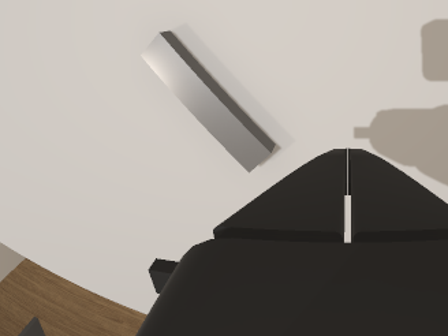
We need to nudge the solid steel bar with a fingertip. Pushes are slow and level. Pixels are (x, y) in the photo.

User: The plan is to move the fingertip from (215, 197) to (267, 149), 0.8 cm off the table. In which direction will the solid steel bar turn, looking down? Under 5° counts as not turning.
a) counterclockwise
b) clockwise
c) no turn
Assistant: a
